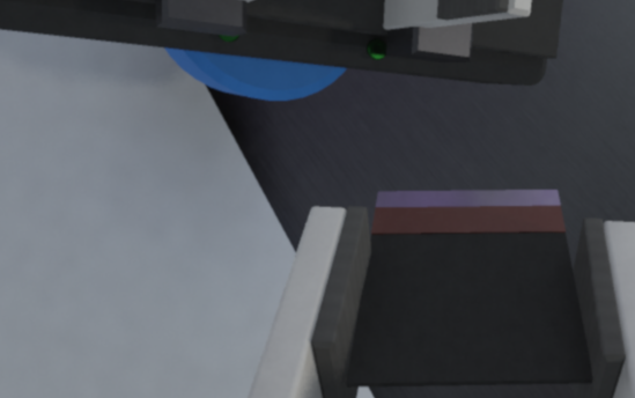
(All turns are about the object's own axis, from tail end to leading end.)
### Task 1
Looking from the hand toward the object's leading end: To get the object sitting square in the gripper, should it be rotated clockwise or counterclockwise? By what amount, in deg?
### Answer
2 degrees clockwise

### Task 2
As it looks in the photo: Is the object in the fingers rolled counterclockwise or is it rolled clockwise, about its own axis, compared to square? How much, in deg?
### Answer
2 degrees counterclockwise

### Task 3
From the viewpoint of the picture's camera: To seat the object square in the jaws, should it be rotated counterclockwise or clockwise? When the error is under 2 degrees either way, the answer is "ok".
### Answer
Clockwise

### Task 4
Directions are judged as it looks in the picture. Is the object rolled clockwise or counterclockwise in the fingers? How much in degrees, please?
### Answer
2 degrees counterclockwise
